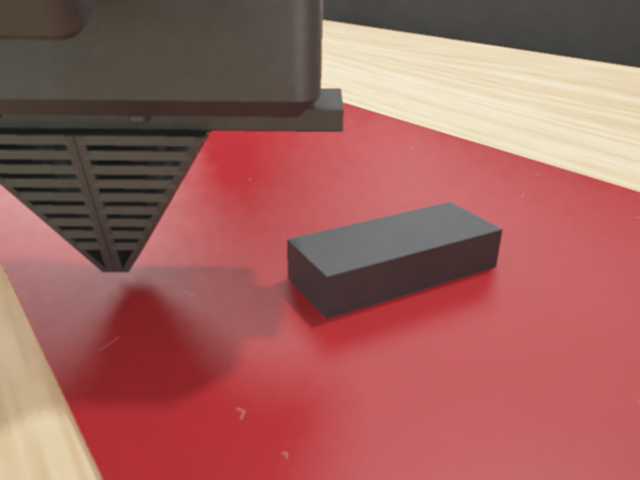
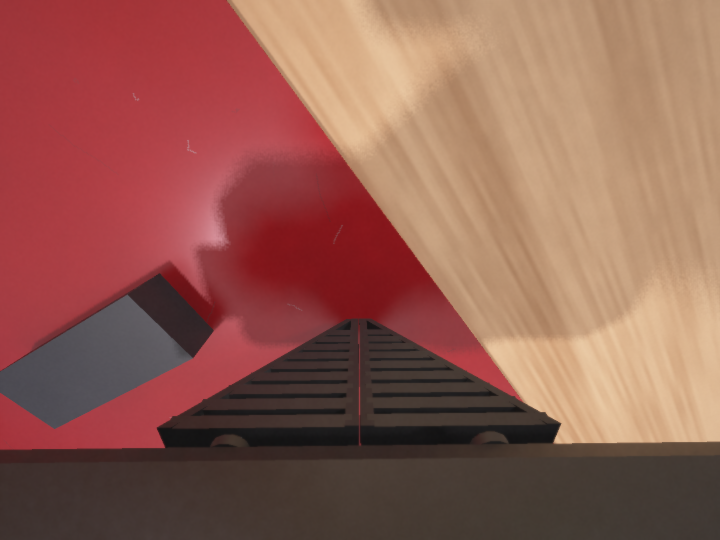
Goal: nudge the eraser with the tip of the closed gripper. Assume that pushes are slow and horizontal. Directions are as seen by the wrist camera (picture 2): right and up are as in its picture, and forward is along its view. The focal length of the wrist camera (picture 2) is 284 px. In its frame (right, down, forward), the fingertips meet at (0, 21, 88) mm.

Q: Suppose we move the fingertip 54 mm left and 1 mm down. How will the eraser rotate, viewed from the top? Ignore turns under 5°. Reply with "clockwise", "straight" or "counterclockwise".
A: straight

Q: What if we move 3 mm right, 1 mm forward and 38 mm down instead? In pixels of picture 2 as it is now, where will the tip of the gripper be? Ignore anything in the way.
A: (369, 457)

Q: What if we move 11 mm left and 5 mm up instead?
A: (323, 322)
